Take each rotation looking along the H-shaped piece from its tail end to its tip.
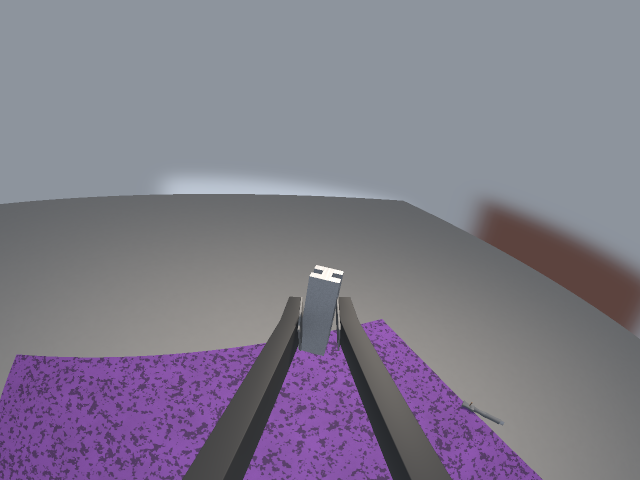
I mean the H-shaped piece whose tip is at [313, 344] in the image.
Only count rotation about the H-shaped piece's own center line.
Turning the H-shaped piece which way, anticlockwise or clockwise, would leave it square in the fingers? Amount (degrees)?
12 deg anticlockwise

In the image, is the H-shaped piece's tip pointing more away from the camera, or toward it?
away

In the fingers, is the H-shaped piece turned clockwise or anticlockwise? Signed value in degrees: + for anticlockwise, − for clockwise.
-12
